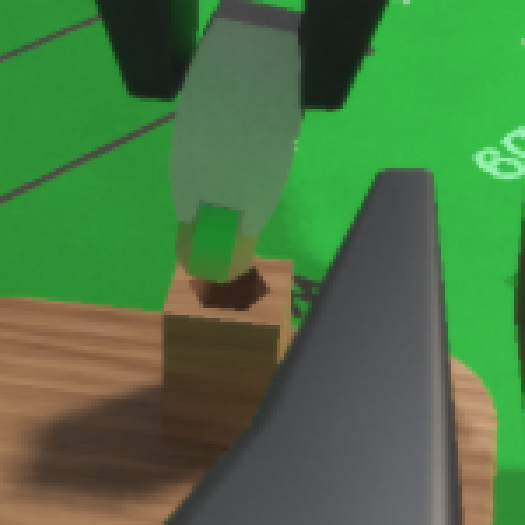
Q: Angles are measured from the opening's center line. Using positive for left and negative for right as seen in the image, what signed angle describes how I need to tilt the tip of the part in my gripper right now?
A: -8°
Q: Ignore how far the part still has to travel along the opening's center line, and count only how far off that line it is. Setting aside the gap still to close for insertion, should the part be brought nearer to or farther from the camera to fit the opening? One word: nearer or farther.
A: farther
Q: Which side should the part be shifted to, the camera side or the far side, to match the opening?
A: The far side, 12.2 mm.
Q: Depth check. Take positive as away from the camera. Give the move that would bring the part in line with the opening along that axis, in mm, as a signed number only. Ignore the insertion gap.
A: +12.2
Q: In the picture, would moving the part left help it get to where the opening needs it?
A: No
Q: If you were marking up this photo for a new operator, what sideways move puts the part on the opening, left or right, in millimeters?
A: Right, 1.9 mm
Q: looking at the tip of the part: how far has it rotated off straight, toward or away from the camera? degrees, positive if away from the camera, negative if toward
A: -3°
